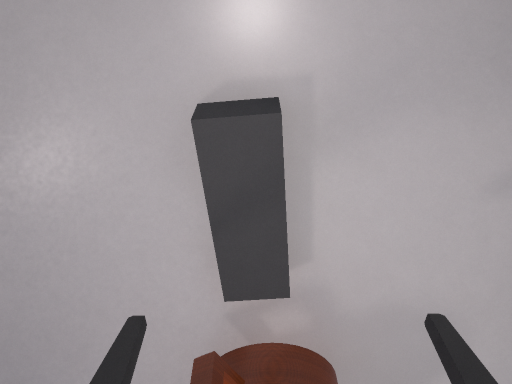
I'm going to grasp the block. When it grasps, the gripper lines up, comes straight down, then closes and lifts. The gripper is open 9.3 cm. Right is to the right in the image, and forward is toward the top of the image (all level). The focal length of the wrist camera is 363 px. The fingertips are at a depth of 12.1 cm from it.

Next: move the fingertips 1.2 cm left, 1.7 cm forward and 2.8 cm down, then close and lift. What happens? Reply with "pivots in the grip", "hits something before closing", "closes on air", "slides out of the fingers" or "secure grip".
closes on air

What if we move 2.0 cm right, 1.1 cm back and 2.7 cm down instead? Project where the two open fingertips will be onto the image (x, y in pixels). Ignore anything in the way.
(214, 282) and (440, 280)

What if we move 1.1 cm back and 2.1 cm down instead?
(163, 294) and (397, 293)

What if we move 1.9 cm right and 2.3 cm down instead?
(209, 271) and (451, 270)

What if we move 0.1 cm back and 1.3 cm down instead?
(155, 293) and (410, 291)

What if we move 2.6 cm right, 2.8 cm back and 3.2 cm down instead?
(232, 301) and (439, 299)

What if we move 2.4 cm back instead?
(156, 363) and (409, 362)
